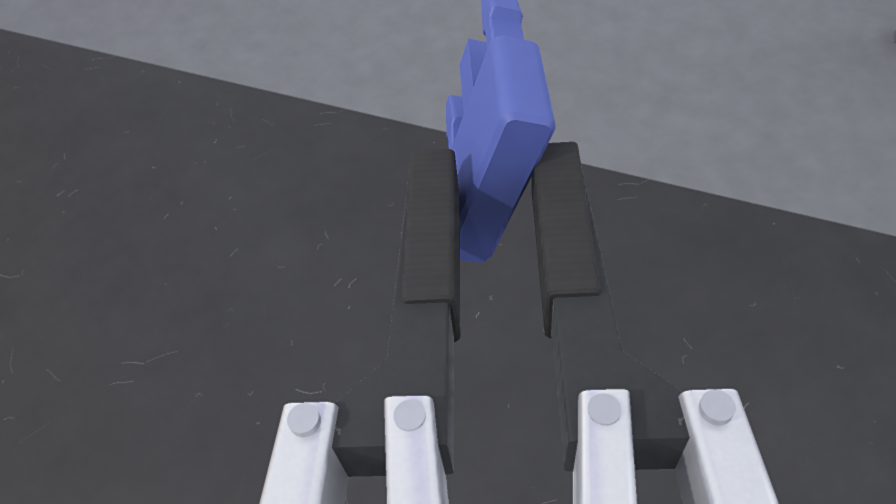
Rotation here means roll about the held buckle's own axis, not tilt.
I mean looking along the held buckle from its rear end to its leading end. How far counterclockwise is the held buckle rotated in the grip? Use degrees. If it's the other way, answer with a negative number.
-20

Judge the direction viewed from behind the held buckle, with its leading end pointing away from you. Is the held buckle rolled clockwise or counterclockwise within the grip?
Clockwise

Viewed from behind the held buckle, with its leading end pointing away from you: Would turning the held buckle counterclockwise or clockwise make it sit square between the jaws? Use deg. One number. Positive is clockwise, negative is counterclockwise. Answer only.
-20

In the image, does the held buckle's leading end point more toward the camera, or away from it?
Away

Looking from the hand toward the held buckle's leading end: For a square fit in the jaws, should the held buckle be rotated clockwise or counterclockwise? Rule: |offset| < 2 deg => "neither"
Counterclockwise
